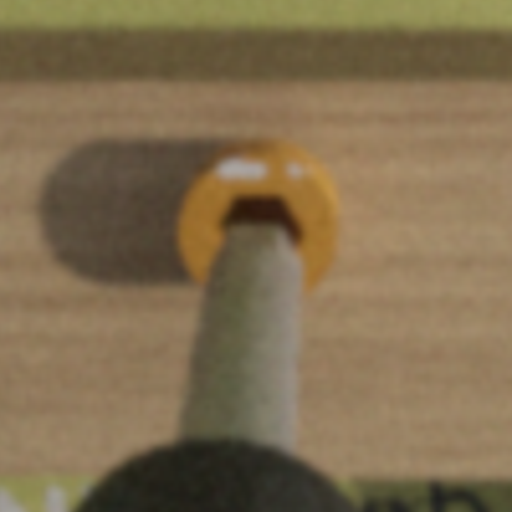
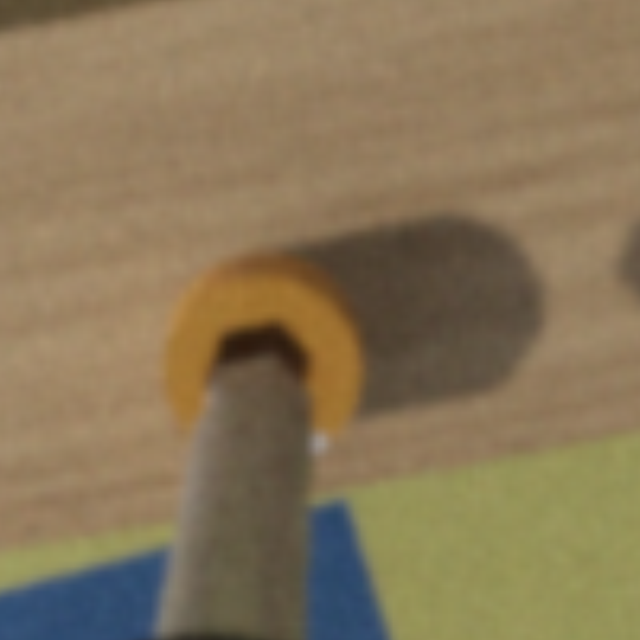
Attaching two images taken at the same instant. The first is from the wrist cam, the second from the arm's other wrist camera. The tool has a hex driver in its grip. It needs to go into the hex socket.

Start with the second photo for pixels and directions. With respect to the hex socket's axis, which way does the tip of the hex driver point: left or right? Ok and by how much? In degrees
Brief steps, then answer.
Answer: Tip at (257, 405)
30 mm back along its center line: (243, 535)
If it were straight, that would be at (243, 535)
The difference has a component of 0.0 px right
At about 14.46 px/mm, that's 0.0 / 14.46 = 0.0 mm
Its back end leans asin(0.0 / 30) = 0° that way
=> 0°
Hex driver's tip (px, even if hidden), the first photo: (255, 261)
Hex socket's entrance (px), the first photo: (259, 233)
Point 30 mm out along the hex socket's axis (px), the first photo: (248, 326)
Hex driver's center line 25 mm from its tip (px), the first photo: (246, 344)
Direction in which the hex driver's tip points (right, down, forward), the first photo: [0.00, -0.22, 0.98]
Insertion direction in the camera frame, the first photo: [0.00, -0.22, 0.98]
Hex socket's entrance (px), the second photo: (261, 373)
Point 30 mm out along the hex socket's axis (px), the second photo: (248, 491)
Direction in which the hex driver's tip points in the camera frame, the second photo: [0.00, -0.22, 0.98]
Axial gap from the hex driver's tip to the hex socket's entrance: 9.6 mm
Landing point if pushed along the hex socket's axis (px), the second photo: (261, 371)
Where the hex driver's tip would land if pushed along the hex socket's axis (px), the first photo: (259, 234)
